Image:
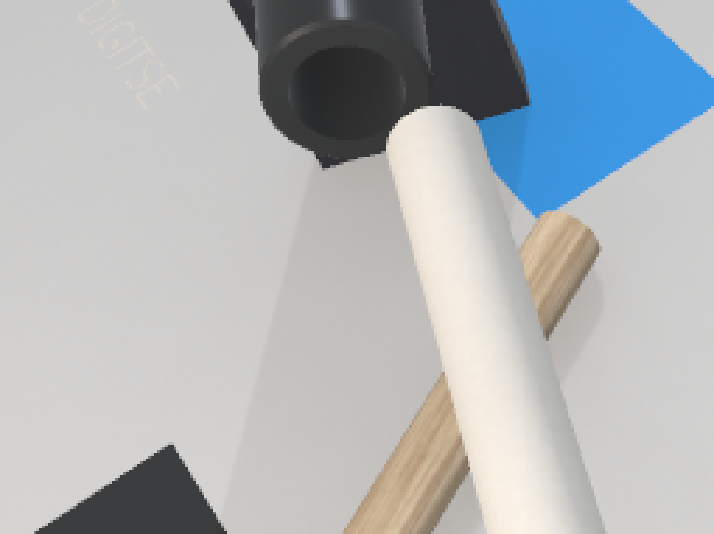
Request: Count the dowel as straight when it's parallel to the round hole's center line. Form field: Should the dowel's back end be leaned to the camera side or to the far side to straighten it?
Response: The back end should be leaned 2° to the far side.

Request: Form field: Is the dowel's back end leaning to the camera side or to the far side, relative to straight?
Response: The back end leans 2° to the camera side.

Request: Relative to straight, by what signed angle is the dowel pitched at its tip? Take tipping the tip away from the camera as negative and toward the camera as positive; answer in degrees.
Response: -2°

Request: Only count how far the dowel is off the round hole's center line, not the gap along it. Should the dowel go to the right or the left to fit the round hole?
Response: It should go to the left.

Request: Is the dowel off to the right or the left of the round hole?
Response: It's off to the right.

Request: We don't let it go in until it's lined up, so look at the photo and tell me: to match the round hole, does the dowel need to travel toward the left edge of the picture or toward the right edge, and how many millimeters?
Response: Toward the left edge, 6.5 mm

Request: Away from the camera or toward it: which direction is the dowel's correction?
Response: Toward the camera.

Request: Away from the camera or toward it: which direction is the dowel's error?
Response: Away from the camera.

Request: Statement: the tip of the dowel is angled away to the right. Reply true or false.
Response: false

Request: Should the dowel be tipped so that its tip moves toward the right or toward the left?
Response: Its tip should move toward the right.
